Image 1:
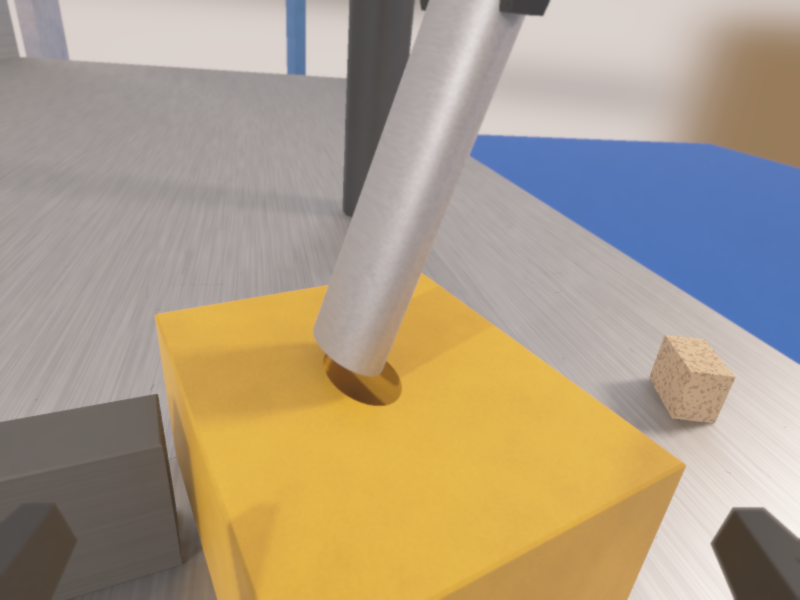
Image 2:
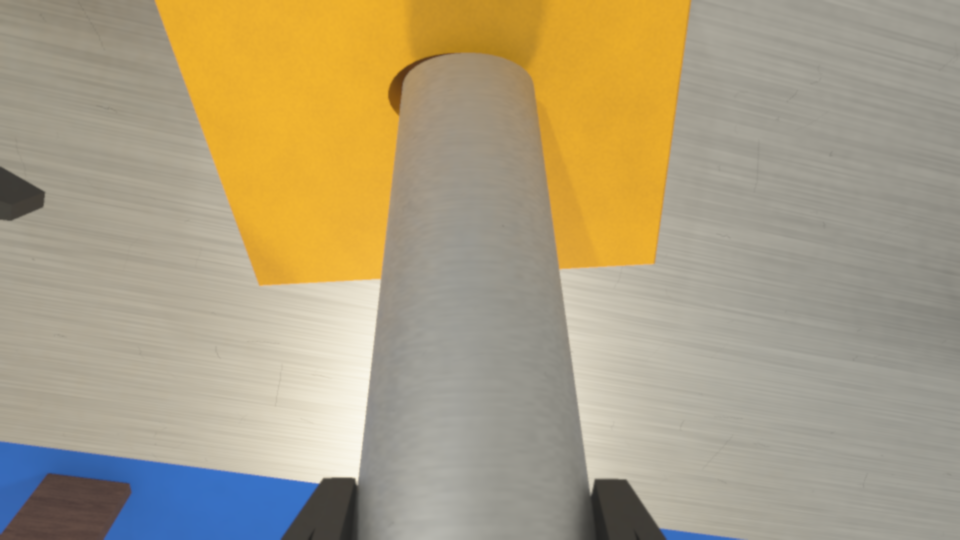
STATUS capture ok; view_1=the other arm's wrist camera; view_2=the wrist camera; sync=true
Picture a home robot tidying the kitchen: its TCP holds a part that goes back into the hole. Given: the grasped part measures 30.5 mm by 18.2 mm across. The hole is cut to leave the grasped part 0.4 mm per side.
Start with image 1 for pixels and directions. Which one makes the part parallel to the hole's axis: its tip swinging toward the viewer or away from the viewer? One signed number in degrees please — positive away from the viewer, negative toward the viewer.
9
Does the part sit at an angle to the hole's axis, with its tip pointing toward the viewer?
yes
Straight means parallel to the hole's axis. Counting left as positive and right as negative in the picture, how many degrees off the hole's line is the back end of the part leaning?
-17°
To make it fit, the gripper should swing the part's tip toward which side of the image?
Right
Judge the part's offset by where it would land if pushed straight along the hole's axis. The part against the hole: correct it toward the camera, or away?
toward the camera
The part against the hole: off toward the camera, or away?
away
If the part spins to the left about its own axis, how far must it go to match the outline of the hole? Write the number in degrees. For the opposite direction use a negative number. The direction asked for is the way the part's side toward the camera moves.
-4
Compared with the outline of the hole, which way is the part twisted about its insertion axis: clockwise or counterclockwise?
It's twisted clockwise.
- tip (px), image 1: (347,347)
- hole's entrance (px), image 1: (361,372)
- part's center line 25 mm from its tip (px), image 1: (377,265)
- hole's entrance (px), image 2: (451,93)
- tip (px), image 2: (468,89)
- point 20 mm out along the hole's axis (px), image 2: (447,120)
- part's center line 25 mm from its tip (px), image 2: (469,161)
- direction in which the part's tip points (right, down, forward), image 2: [-0.02, -0.80, 0.60]
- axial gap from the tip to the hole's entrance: 6 mm
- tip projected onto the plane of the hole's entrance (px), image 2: (469,81)
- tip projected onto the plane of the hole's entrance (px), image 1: (346,366)
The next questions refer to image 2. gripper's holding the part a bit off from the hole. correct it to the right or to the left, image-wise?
to the left
